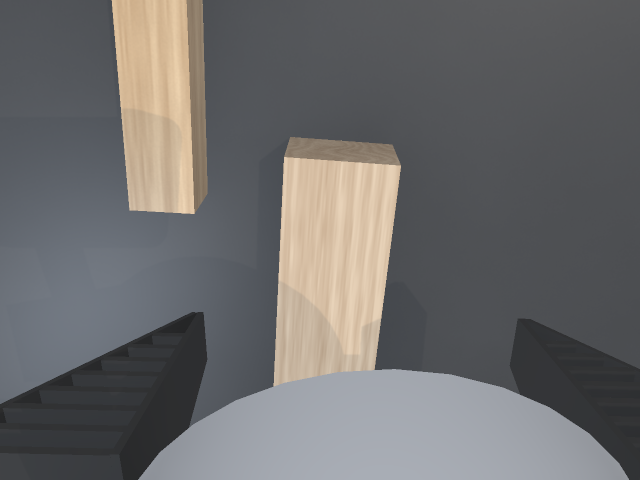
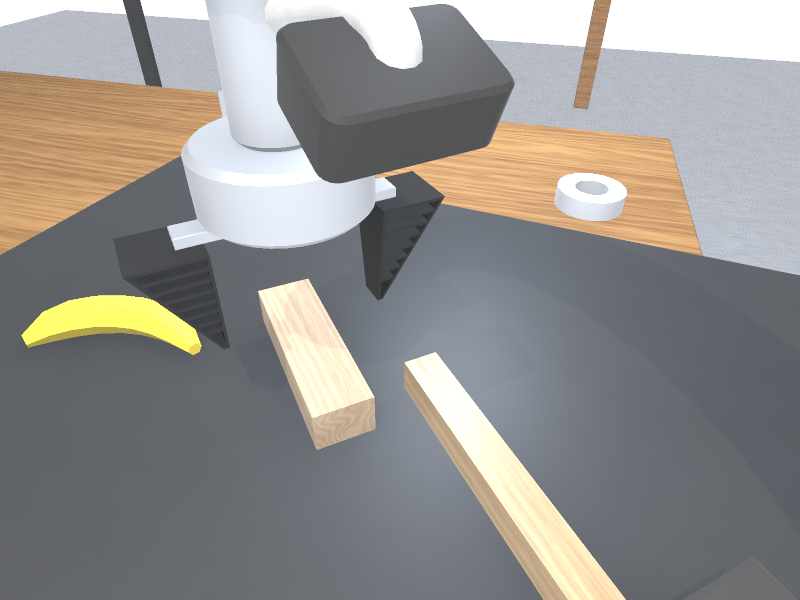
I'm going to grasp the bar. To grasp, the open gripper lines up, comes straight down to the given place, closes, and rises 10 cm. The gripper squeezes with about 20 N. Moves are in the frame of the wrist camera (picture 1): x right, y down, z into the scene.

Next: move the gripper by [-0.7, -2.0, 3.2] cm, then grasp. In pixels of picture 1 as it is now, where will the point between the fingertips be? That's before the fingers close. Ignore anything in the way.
[332, 261]

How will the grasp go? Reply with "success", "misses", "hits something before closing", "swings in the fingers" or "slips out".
misses

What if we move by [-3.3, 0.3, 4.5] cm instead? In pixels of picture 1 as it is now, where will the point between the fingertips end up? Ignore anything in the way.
[256, 325]
